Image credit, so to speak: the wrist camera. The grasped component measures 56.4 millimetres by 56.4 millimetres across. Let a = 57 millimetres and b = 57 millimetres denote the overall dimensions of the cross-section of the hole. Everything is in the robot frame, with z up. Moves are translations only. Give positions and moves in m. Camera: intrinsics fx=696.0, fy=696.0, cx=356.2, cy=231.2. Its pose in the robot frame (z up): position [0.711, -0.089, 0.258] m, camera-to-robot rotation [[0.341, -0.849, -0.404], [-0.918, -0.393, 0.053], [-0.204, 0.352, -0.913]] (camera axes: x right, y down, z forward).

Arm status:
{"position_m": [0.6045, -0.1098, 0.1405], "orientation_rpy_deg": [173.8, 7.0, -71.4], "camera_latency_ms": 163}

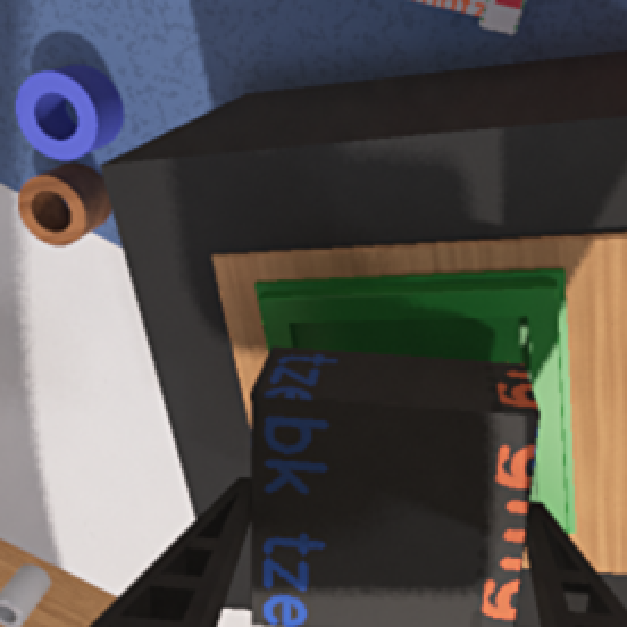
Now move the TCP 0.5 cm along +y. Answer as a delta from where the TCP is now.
[0.0000, 0.0050, 0.0000]
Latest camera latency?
163 ms
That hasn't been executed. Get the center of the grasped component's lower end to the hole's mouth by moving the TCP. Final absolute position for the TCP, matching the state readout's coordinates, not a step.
[0.6092, -0.1128, 0.1278]
